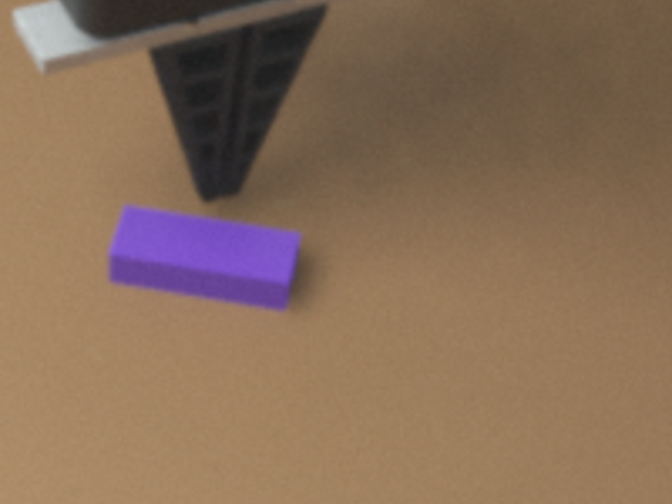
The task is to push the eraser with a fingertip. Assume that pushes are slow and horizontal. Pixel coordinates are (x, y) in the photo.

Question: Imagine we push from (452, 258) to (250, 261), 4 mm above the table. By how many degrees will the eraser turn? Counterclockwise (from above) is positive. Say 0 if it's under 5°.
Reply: 0

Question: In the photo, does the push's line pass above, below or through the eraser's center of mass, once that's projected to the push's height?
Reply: Through it

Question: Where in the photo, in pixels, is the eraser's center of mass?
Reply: (204, 257)

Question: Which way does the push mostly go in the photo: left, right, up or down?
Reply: left
